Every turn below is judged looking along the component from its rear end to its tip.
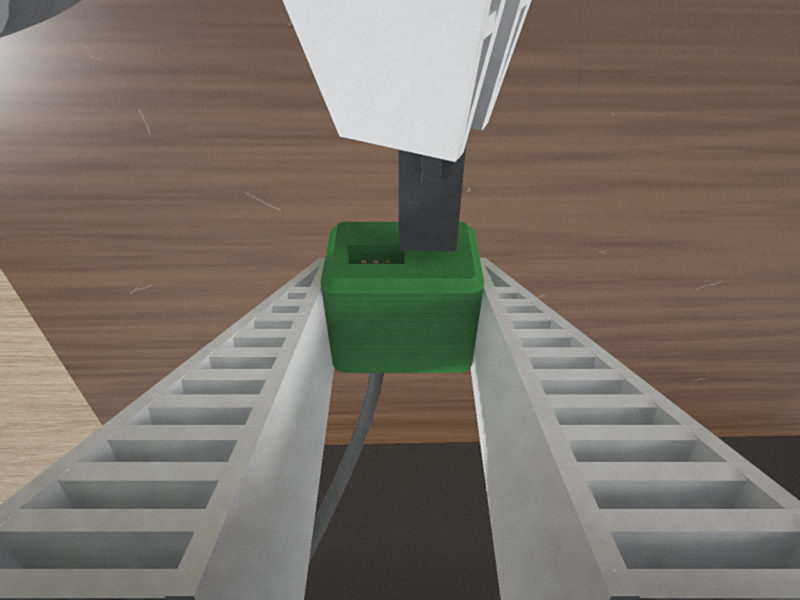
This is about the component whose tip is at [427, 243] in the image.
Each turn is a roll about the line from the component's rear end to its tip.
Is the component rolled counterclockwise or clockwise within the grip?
Counterclockwise
